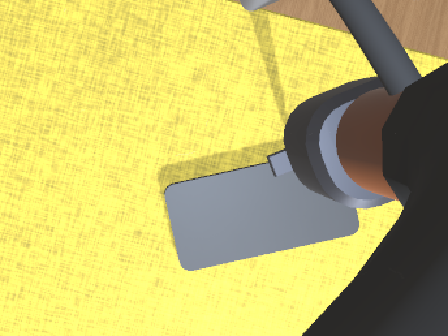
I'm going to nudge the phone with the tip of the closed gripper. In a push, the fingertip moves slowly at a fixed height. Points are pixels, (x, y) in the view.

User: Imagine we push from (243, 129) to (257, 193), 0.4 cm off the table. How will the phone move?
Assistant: It slides along with almost no turn.
